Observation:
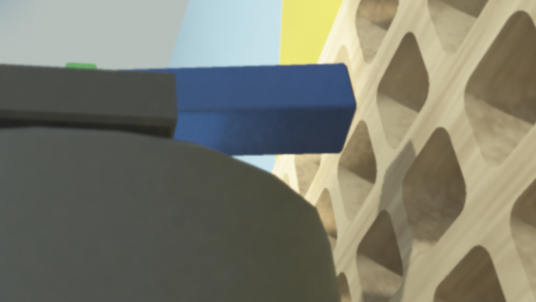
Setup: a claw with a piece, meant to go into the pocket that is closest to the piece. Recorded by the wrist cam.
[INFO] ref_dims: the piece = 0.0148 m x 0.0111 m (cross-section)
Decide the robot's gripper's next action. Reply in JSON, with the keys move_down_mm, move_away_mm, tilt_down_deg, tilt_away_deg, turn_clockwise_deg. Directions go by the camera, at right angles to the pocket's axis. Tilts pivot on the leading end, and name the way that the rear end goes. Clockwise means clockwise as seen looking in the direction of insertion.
{"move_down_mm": -3.8, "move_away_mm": 6.7, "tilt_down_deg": -5, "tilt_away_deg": -5, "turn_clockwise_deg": -1}

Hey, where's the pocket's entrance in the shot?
[400, 91]

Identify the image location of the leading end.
[344, 108]

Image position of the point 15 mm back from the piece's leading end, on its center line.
[263, 111]

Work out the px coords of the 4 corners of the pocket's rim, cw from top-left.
[410, 22], [433, 89], [391, 158], [373, 93]

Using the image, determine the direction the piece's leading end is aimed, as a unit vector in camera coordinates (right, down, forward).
[1.00, -0.03, -0.05]

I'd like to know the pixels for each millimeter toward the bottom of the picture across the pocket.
5.1

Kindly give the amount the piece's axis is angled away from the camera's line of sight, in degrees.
75.2

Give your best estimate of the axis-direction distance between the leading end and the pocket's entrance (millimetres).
13.3

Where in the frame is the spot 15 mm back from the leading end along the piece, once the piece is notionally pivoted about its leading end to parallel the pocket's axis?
[264, 104]

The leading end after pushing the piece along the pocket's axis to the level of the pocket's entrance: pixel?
[414, 112]

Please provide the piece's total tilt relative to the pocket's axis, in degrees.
6.8
